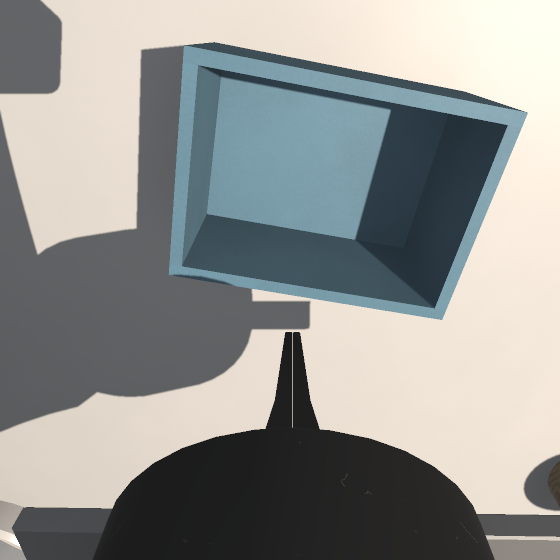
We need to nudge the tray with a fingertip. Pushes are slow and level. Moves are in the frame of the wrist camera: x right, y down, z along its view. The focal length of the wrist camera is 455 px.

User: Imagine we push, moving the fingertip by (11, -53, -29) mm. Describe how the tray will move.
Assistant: It slides along with almost no turn.

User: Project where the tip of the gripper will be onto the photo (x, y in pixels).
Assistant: (328, 192)

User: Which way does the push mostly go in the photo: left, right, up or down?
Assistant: up

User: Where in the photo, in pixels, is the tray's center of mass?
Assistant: (324, 174)
